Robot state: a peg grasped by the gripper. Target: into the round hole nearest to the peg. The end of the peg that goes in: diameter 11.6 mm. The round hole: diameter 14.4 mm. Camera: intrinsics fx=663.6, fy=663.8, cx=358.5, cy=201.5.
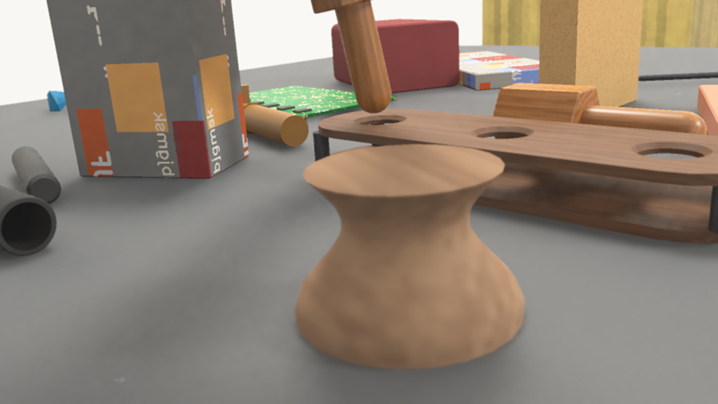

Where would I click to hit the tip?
[377, 112]
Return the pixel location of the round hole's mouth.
[380, 119]
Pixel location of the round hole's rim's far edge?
[379, 115]
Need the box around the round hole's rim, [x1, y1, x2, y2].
[357, 115, 402, 124]
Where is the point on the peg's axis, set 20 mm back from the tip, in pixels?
[363, 50]
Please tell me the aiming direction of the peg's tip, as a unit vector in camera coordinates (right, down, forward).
[0.23, 0.94, 0.27]
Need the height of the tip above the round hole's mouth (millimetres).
2
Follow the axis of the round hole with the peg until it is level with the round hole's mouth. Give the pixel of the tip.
[377, 119]
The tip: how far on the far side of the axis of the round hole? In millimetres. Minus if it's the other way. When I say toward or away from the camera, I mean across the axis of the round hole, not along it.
+2
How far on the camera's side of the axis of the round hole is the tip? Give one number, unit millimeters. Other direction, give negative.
-2
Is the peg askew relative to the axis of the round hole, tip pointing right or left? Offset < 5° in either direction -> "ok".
right
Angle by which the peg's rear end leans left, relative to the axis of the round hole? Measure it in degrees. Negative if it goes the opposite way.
+10
